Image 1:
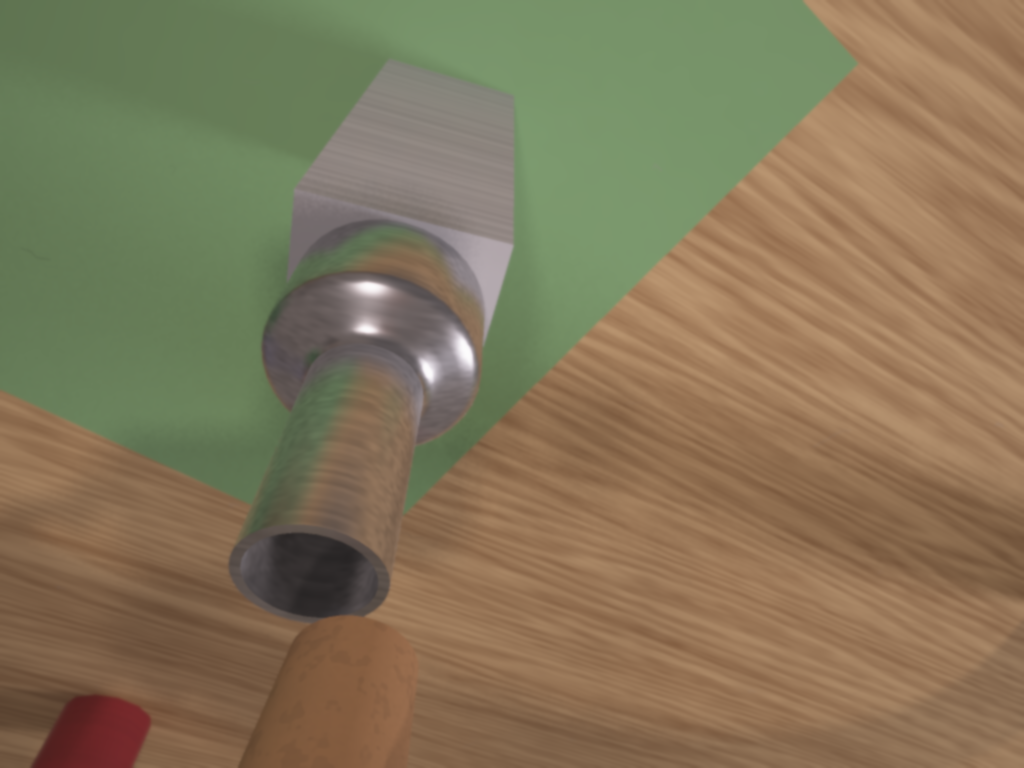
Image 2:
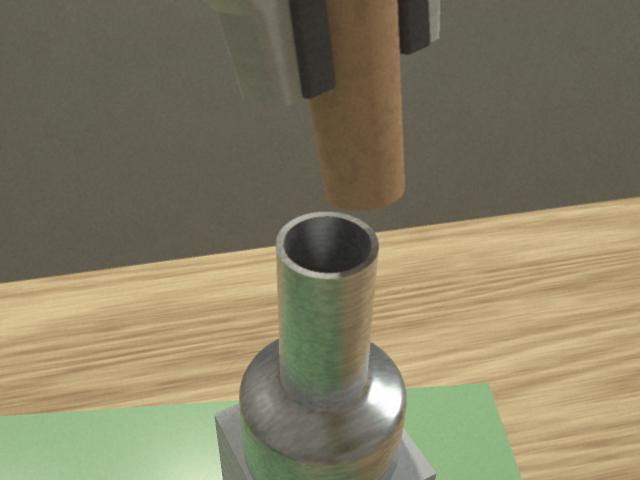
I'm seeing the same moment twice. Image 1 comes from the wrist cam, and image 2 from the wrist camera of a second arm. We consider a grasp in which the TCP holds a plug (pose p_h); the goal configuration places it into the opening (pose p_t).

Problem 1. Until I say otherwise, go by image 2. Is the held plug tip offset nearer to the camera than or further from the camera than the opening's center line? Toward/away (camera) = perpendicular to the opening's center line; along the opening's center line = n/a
Further

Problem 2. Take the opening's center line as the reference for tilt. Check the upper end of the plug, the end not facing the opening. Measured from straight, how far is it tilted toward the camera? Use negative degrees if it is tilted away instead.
-8°

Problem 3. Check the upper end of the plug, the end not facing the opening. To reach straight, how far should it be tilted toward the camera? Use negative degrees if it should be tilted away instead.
8°

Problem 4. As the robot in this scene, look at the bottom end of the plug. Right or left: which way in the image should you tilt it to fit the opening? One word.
left
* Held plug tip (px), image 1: (353, 664)
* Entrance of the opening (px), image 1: (310, 577)
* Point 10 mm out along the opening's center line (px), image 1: (290, 644)
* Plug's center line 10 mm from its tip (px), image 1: (334, 736)
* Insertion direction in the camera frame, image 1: [0.00, -0.60, 0.80]
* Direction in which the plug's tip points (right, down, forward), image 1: [0.00, -0.42, 0.91]
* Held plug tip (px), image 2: (364, 191)
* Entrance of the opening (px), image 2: (327, 243)
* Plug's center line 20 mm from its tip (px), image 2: (354, 98)
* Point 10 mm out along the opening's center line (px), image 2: (328, 205)
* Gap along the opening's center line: 0.011 m
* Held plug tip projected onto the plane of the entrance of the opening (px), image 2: (361, 233)
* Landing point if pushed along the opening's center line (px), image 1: (369, 589)

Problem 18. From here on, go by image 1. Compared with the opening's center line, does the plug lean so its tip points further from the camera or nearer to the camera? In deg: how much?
12° further

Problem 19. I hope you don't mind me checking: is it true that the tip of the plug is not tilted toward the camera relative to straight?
Yes
